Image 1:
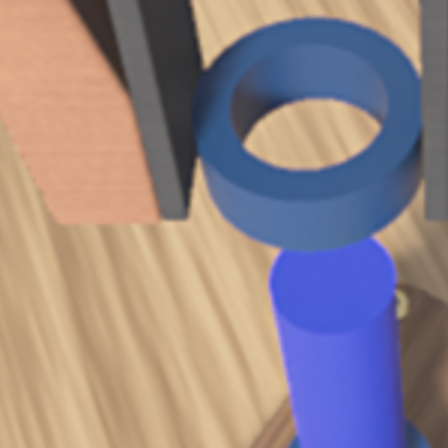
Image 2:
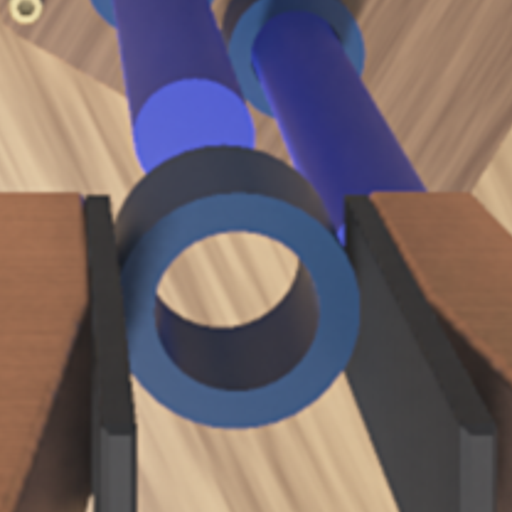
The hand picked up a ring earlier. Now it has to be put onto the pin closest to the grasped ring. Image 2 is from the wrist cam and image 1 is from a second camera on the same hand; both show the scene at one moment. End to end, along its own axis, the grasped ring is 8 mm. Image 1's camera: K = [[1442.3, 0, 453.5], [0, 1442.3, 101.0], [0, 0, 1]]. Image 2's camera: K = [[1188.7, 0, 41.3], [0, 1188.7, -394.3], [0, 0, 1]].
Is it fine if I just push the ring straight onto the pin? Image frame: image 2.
Yes. It's lined up and straight, so guide it straight on.
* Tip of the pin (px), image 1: (332, 279)
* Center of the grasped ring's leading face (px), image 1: (315, 158)
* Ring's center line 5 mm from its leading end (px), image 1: (311, 127)
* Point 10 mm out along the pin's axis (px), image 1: (325, 228)
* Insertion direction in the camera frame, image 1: [0.00, 0.62, 0.79]
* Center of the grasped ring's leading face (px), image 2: (222, 253)
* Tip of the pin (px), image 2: (194, 138)
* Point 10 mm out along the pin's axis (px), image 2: (206, 187)
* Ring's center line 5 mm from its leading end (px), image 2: (230, 287)
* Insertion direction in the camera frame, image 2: [0.00, -0.06, 1.00]
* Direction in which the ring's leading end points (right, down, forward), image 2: [0.00, -0.06, 1.00]
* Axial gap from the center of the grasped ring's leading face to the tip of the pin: 21.7 mm
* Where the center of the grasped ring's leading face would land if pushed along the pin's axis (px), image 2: (192, 136)
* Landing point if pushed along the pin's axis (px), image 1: (330, 277)
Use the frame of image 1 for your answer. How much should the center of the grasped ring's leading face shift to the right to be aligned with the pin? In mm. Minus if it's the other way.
0.1
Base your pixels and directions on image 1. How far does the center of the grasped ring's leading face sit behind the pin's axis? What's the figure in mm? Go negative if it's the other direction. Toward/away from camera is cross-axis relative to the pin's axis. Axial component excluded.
0.3
